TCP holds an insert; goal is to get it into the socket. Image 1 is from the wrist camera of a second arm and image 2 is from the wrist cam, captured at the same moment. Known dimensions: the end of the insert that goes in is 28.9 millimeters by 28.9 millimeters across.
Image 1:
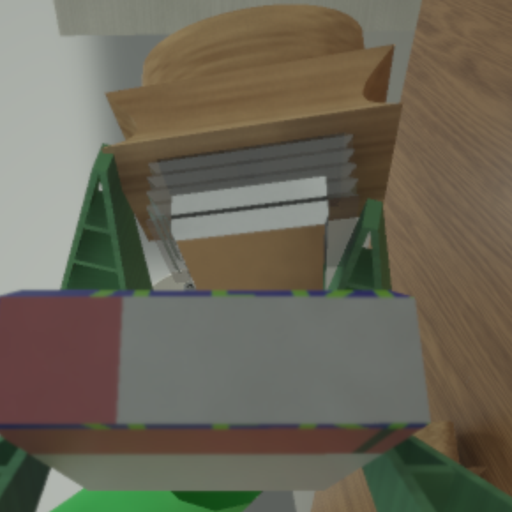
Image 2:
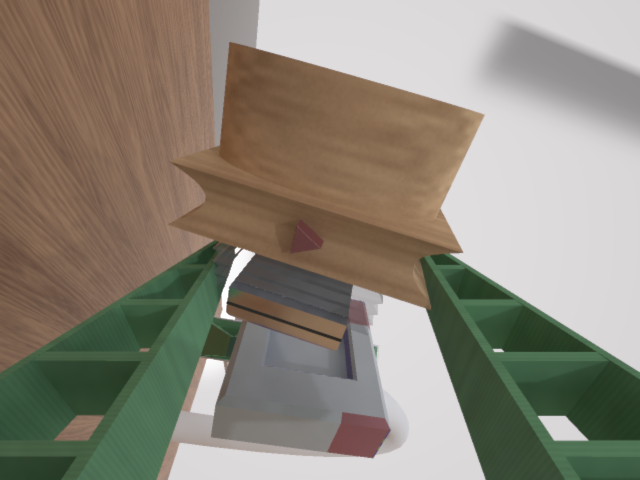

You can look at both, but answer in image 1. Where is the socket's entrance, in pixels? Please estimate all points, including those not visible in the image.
[205, 363]

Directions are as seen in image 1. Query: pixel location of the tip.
[256, 272]

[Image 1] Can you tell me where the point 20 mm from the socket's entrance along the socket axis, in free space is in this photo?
[205, 262]

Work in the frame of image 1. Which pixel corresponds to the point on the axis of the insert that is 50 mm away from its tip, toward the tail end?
[250, 84]

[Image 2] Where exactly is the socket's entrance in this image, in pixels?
[311, 335]

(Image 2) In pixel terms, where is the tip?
[294, 298]

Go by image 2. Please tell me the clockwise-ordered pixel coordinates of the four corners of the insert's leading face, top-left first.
[266, 260], [345, 286], [333, 350], [228, 315]

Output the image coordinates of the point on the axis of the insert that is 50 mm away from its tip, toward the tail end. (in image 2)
[343, 121]

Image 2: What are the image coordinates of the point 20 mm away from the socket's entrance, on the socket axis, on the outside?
[325, 293]

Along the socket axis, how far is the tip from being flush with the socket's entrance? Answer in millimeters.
25 mm

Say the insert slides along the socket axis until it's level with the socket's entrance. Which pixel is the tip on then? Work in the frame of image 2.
[279, 357]

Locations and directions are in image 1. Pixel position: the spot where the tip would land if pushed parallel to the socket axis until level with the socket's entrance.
[259, 385]

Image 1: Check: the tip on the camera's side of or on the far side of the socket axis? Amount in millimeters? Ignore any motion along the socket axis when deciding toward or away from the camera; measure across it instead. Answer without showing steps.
Far side, 12 mm

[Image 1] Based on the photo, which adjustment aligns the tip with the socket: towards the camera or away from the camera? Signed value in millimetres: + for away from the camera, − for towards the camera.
-12

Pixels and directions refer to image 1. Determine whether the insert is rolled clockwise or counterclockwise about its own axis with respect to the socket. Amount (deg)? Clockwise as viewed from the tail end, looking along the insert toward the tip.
Clockwise, 11 deg

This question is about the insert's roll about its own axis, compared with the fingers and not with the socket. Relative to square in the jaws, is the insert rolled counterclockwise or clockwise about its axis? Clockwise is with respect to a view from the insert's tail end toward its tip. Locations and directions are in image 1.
Clockwise

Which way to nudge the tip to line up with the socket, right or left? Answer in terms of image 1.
Left
